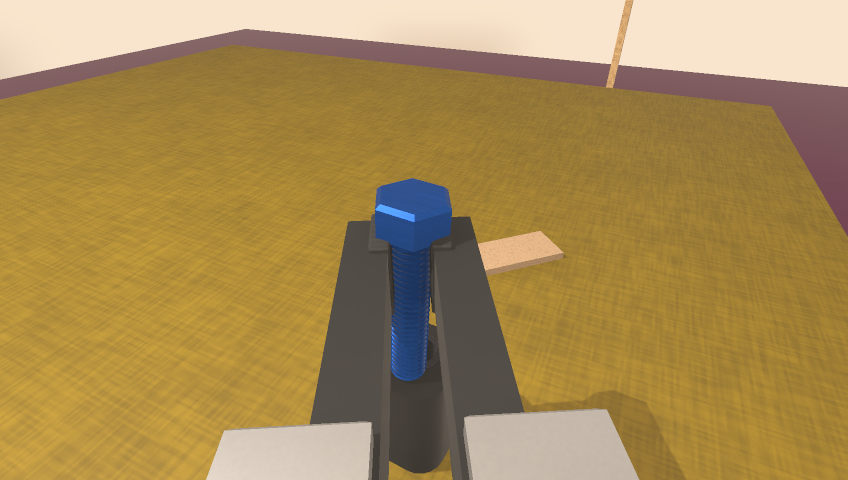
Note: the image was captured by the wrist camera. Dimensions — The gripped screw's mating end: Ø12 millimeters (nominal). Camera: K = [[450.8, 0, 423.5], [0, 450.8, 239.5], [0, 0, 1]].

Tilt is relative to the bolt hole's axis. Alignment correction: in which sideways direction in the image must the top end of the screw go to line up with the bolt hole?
Left

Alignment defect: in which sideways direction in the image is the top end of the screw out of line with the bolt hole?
Right

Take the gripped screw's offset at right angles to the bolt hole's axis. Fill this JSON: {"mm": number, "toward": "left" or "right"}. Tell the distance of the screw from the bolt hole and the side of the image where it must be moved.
{"mm": 3, "toward": "right"}

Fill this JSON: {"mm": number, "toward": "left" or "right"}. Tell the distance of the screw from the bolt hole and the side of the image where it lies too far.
{"mm": 3, "toward": "left"}

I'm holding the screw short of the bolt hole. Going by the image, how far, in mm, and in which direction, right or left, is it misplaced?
3 mm, left

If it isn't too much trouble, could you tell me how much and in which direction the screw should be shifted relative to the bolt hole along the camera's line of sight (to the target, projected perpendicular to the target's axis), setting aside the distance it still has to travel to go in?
8 mm away from the camera

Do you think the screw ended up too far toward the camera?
Yes

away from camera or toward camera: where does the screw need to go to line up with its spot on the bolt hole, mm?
away from camera, 8 mm
